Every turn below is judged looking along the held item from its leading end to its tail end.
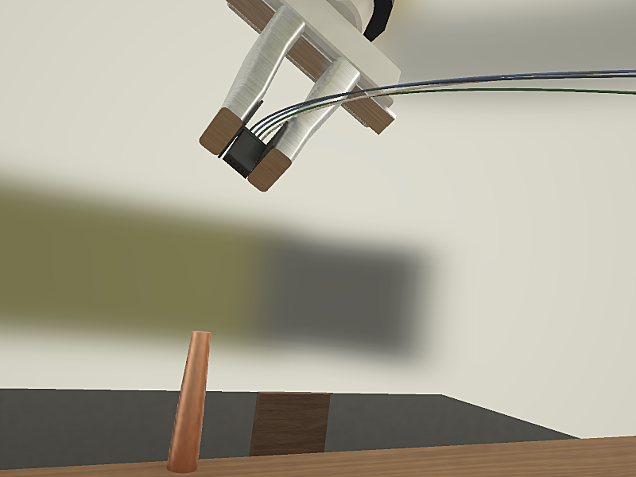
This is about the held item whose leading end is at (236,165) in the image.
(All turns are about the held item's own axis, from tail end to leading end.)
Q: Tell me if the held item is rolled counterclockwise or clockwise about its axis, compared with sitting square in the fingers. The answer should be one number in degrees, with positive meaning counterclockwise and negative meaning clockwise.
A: -4.4
